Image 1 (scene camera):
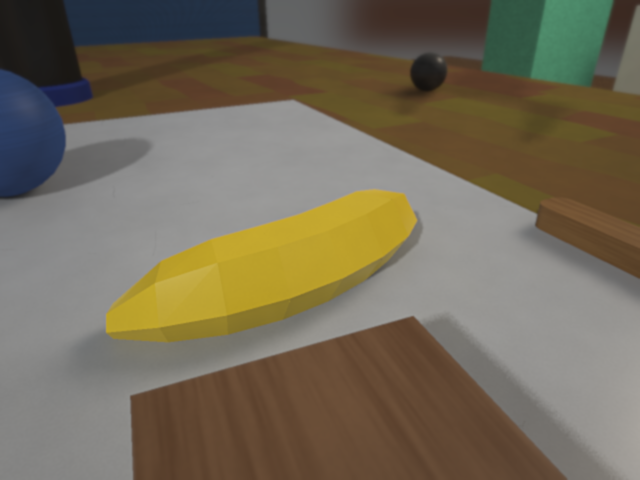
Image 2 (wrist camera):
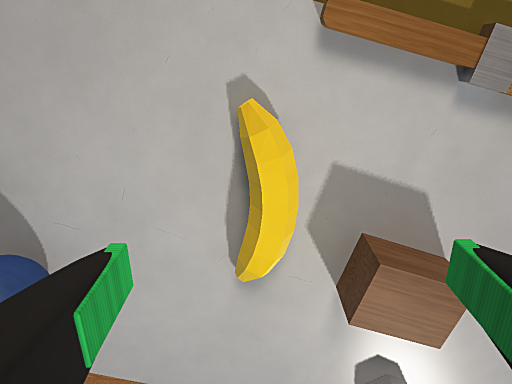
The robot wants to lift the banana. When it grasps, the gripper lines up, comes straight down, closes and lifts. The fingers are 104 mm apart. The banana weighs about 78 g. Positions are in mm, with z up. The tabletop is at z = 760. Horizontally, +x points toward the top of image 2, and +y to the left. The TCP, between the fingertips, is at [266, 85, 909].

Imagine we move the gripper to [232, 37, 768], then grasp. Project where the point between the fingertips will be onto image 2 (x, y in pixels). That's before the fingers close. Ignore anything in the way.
[336, 197]

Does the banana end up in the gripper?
No.

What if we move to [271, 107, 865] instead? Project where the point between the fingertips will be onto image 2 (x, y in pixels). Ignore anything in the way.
[230, 198]
